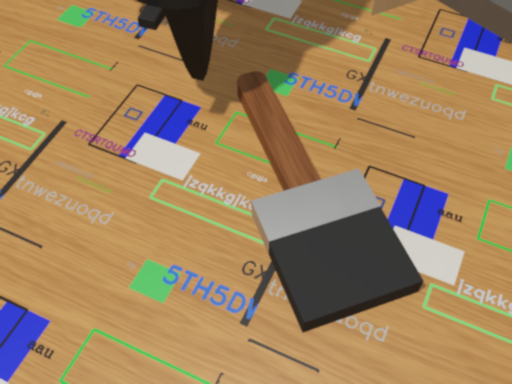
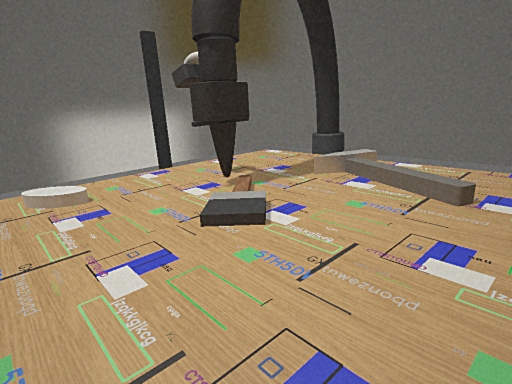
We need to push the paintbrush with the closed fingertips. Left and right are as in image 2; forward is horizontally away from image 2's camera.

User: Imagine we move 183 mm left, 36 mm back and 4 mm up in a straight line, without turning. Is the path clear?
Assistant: Yes
